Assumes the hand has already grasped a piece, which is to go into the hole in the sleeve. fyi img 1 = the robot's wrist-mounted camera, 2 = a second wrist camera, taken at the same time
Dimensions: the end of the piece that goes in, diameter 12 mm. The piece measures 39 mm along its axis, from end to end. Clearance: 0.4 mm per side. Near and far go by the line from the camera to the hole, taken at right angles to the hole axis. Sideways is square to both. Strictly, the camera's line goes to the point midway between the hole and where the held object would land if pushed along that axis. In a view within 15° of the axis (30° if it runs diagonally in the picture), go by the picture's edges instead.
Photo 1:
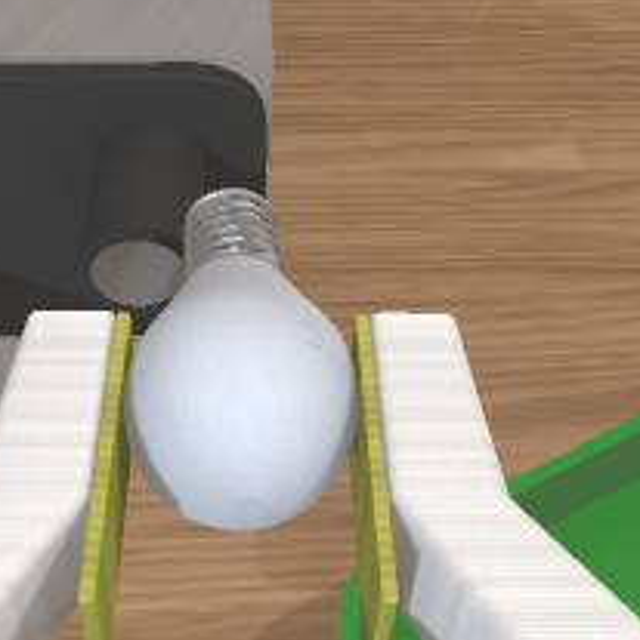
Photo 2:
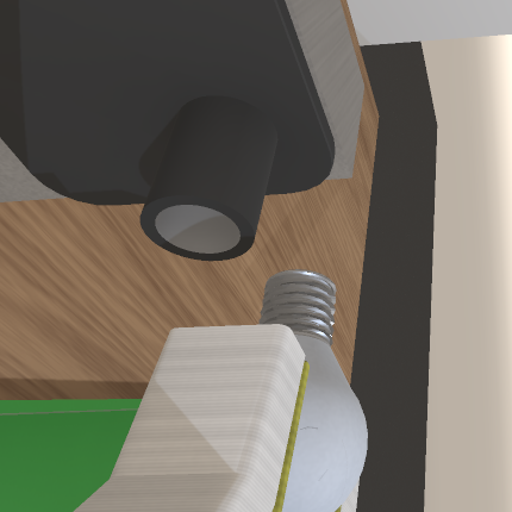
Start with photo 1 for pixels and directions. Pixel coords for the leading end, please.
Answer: (230, 221)
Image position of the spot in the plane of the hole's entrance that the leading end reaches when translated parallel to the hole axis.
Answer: (230, 200)
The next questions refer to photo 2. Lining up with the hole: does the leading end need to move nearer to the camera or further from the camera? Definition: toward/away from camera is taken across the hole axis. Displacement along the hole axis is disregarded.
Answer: Nearer
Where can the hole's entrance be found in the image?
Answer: (198, 230)
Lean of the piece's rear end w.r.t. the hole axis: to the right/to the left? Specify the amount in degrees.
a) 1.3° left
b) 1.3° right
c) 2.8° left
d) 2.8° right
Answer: d
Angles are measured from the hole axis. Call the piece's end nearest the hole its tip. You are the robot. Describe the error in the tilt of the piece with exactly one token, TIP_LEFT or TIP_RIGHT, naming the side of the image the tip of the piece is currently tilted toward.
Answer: TIP_LEFT
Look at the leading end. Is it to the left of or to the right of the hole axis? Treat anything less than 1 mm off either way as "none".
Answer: Right
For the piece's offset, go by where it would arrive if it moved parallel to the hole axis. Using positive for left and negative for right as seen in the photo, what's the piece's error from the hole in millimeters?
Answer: -18 mm
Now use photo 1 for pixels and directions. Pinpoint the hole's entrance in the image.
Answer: (138, 274)
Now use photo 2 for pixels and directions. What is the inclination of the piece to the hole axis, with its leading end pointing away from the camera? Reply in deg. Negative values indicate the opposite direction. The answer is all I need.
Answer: -1.1
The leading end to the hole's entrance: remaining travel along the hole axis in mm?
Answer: 4 mm
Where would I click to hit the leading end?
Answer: (301, 286)
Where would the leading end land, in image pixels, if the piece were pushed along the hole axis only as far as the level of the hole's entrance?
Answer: (304, 268)
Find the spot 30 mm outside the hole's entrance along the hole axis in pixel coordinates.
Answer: (144, 410)
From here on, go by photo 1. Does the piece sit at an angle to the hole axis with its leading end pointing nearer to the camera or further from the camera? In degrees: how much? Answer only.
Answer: 2.1° further
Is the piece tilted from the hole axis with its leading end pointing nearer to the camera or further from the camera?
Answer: Further
